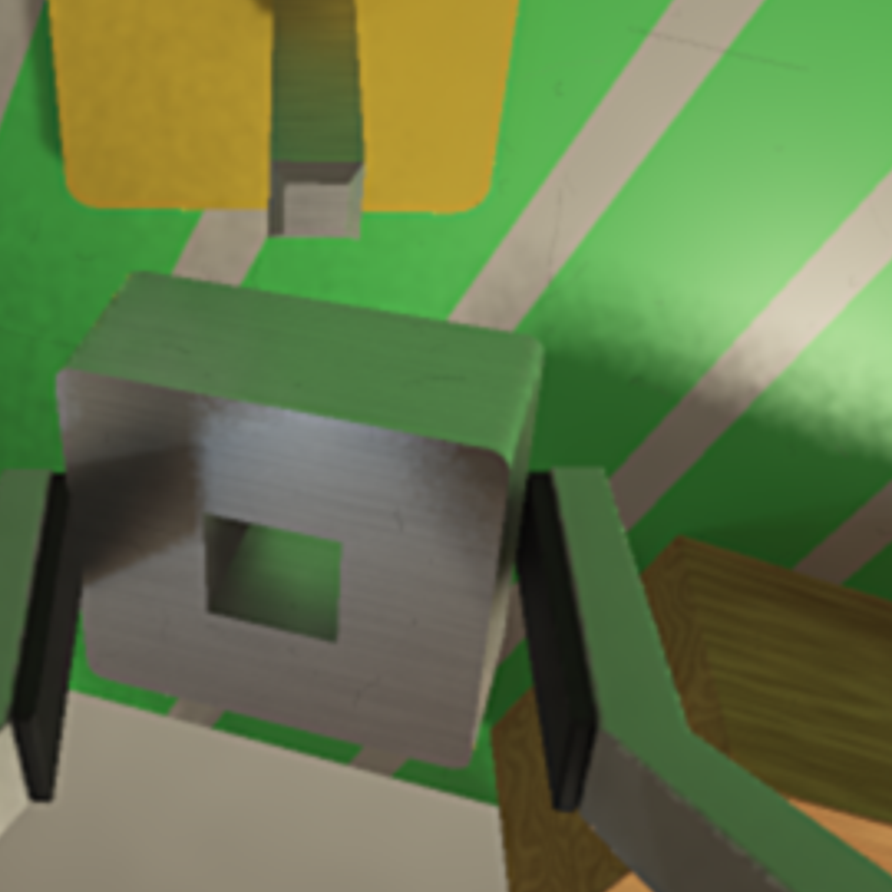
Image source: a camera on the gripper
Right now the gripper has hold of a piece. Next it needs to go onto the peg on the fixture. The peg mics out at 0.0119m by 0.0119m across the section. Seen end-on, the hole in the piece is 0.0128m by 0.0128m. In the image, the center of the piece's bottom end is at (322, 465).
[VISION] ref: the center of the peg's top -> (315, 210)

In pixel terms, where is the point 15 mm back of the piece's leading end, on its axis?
(277, 565)
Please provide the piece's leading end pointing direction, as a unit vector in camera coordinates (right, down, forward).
[0.35, -0.60, 0.72]
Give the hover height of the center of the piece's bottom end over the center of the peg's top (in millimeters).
49.6 mm
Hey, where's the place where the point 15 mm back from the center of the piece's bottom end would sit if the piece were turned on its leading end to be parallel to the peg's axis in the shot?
(324, 583)
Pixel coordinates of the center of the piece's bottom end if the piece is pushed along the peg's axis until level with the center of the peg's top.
(316, 175)
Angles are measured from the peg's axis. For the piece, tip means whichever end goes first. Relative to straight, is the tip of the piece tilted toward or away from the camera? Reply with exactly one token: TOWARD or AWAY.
AWAY
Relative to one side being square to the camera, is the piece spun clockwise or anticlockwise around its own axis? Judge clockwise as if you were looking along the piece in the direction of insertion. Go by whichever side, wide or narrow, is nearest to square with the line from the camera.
anticlockwise
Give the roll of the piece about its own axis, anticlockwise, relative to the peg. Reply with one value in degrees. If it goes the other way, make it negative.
2
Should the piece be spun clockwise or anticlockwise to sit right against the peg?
clockwise
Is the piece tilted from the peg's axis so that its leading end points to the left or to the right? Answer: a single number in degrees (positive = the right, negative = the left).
17
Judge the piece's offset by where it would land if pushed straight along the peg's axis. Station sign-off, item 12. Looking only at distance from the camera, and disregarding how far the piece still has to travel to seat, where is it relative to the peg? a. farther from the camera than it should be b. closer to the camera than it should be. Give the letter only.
b
